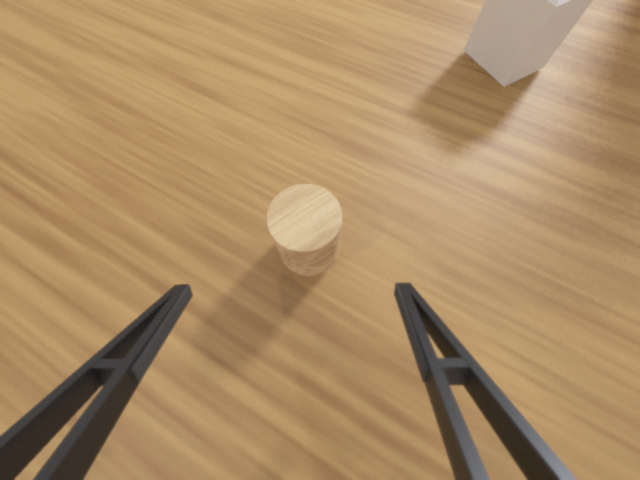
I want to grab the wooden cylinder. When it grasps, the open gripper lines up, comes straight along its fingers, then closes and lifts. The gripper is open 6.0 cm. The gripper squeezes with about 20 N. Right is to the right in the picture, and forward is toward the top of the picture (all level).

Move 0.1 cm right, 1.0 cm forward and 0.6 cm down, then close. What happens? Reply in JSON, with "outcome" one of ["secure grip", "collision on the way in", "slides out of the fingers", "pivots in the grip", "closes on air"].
{"outcome": "closes on air"}
